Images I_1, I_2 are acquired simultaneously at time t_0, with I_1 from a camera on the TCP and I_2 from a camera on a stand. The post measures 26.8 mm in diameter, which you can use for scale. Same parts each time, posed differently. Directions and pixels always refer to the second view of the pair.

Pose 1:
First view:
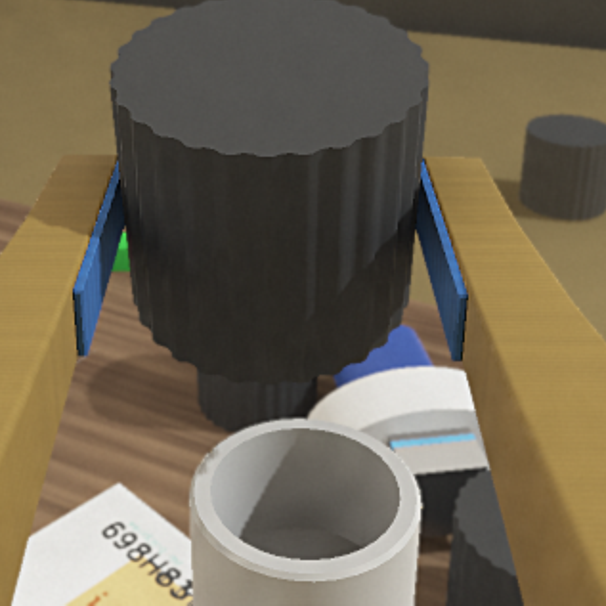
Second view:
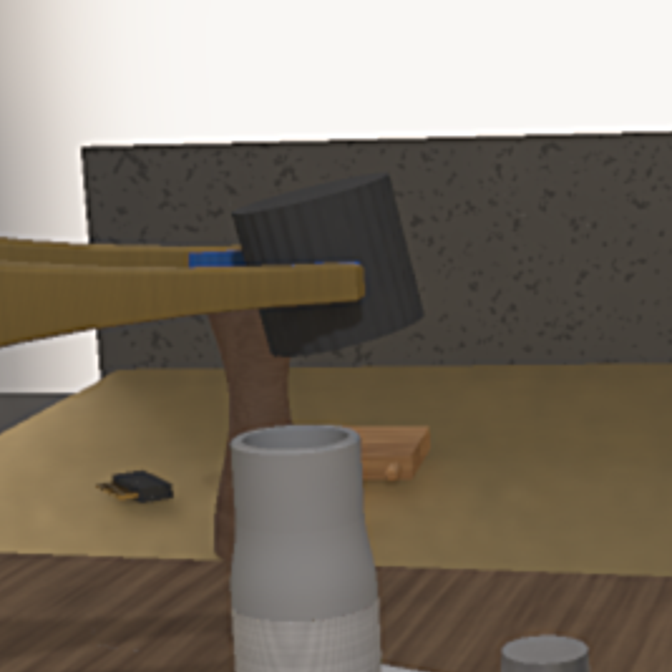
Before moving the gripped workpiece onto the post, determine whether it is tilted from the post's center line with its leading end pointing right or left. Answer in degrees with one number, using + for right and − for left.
12
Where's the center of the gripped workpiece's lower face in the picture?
[347, 333]
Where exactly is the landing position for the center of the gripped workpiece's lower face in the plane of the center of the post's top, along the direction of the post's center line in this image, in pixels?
[352, 429]
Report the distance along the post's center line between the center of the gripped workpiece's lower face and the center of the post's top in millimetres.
20.4 mm

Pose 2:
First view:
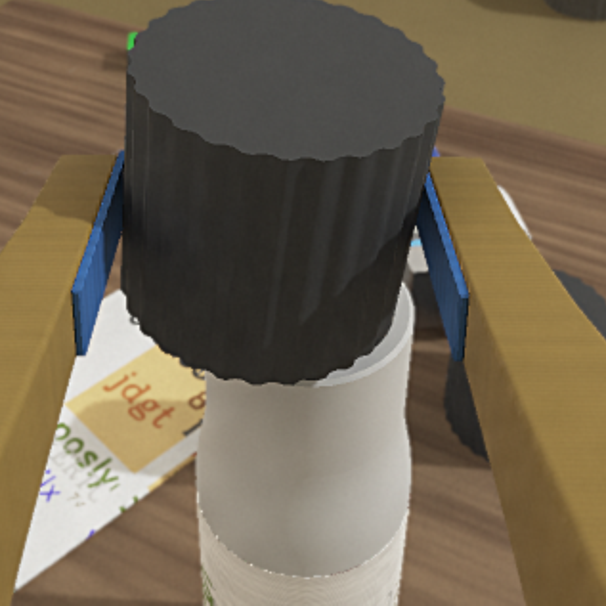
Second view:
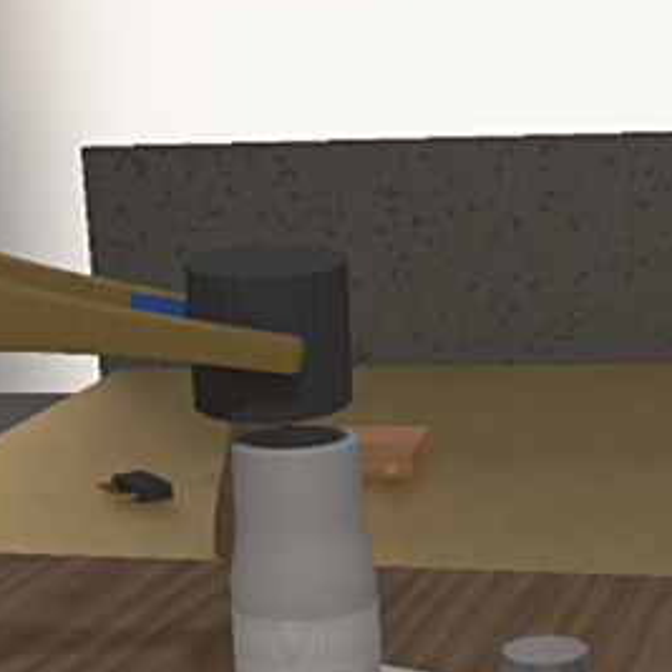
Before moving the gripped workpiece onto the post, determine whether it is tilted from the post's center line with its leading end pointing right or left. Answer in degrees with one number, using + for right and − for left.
0
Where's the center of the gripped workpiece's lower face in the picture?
[273, 401]
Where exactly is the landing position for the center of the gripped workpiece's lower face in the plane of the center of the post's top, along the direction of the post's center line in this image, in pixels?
[275, 433]
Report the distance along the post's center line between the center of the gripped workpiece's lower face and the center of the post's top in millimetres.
6.9 mm

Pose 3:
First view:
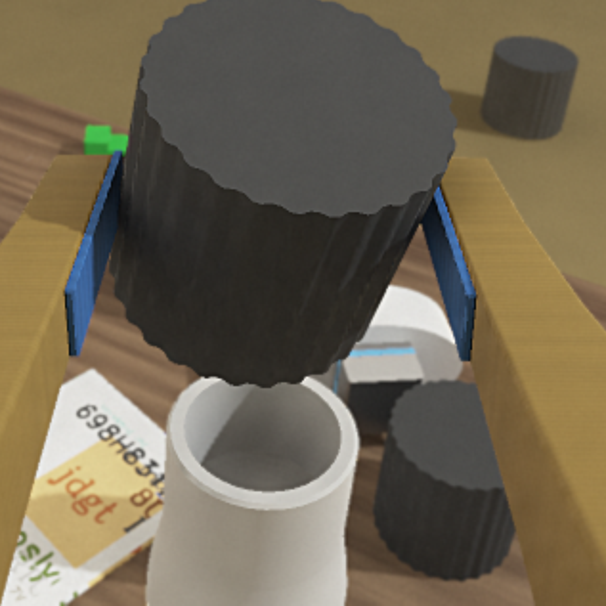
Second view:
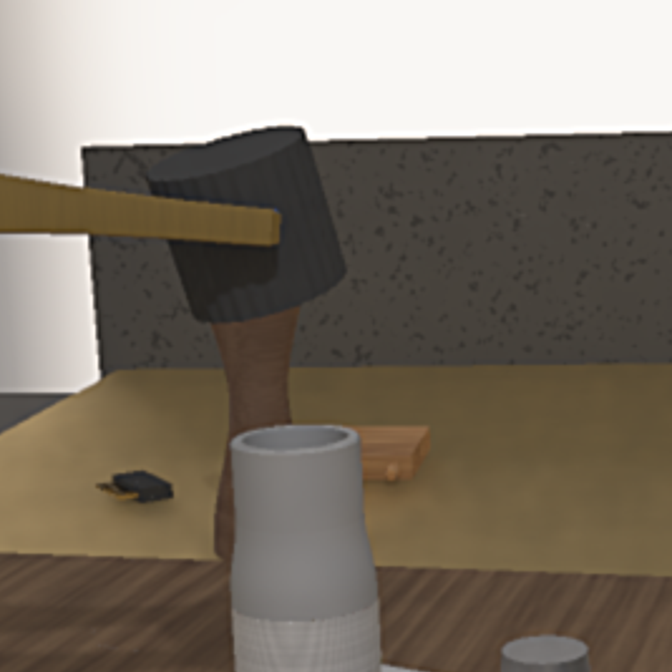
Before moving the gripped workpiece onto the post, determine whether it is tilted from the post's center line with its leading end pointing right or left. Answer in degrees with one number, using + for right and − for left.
14
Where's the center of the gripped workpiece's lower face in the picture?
[269, 291]
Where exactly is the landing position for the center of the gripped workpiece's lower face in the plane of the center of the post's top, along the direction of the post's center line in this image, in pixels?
[278, 434]
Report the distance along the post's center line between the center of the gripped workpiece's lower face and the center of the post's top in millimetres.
30.0 mm

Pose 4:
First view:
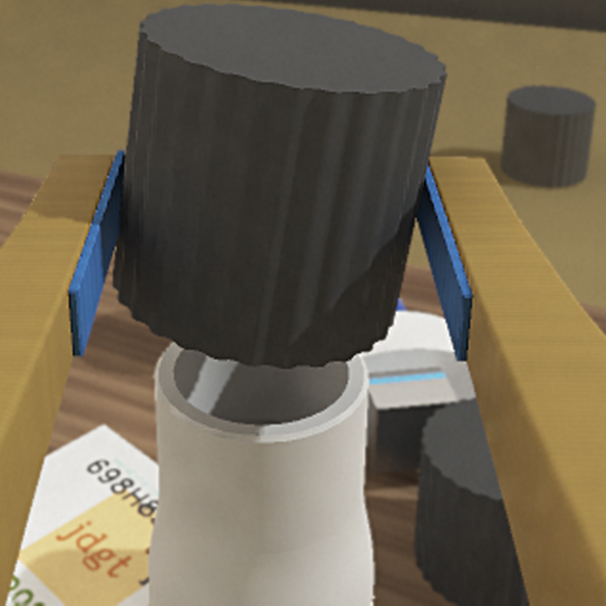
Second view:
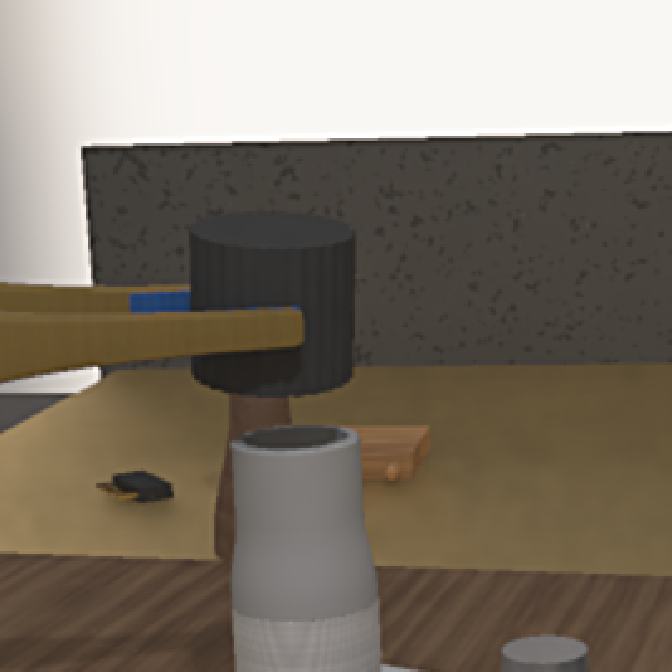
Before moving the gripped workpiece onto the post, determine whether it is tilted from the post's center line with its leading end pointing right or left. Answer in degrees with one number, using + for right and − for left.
-3
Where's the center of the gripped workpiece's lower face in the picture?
[272, 372]
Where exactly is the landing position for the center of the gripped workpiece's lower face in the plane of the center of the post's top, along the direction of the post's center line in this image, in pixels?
[276, 438]
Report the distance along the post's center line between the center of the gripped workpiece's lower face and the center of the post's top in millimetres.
13.8 mm

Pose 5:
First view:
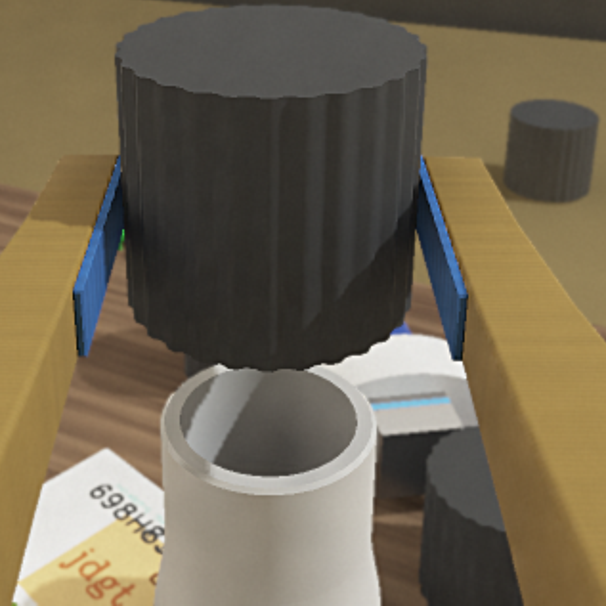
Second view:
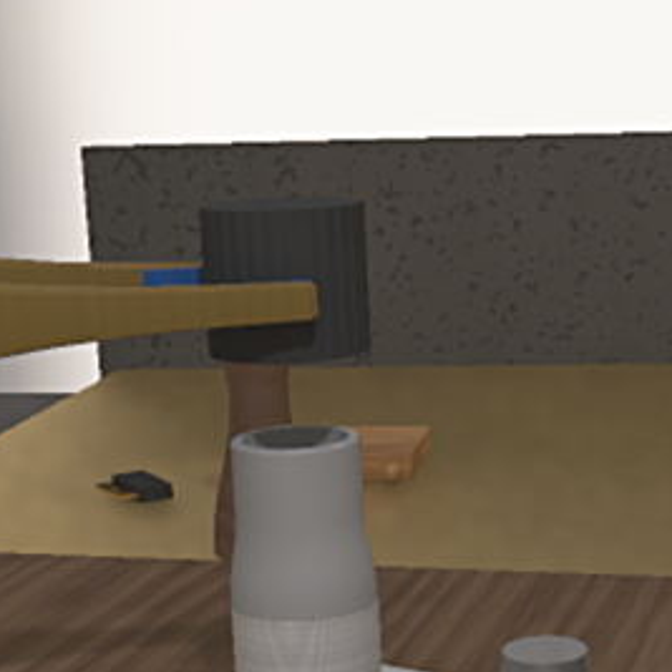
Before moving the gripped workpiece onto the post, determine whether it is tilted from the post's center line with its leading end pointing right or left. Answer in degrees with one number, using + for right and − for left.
0
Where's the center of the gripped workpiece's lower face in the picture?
[290, 350]
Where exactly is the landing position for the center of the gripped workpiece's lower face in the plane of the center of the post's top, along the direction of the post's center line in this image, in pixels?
[295, 437]
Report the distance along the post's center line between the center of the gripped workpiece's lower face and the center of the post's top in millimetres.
18.2 mm
